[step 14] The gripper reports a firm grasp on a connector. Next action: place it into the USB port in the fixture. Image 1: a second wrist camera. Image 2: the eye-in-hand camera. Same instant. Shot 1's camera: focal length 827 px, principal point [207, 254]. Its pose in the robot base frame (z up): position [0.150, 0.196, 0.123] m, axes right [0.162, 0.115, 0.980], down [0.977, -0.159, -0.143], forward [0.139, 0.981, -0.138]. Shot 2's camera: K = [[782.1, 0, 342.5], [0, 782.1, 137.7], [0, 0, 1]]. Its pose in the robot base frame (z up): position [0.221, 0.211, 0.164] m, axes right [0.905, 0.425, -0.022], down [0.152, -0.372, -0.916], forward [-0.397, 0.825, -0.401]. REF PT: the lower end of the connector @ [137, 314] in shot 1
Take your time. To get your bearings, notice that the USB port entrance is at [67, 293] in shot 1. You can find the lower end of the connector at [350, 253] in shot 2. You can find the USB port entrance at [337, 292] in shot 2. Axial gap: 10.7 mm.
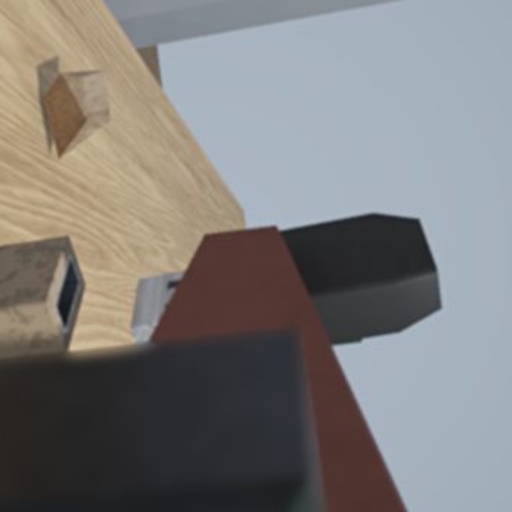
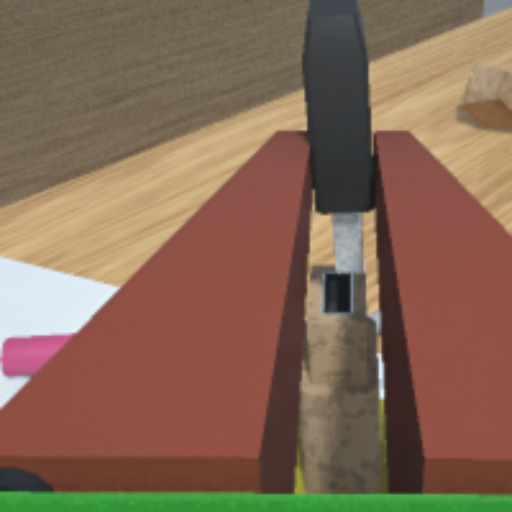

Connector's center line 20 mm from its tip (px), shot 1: [274, 290]
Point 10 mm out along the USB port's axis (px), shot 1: [132, 283]
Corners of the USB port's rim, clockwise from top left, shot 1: [70, 257], [78, 281], [64, 331], [55, 305]
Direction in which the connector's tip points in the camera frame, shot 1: [-0.97, 0.18, 0.15]
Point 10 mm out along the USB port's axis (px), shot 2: [336, 243]
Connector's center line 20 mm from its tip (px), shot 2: [342, 142]
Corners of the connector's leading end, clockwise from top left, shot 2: [336, 235], [363, 234], [364, 272], [336, 274]
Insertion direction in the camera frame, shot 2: [0.02, 0.92, 0.40]
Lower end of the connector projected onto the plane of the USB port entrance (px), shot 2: [351, 307]
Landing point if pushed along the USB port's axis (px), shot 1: [67, 324]

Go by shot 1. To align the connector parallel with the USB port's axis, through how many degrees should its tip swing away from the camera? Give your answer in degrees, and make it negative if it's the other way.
-1

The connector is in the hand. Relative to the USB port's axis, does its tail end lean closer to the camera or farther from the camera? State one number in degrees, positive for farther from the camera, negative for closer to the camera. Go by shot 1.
-1

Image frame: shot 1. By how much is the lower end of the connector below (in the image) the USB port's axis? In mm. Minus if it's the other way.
4.5

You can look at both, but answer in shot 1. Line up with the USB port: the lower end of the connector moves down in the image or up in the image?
Up

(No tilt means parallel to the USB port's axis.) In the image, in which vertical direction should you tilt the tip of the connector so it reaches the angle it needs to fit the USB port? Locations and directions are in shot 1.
Up

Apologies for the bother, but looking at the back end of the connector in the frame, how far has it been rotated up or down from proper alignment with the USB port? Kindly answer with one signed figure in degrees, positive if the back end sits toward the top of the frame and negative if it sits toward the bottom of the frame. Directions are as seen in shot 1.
+2°
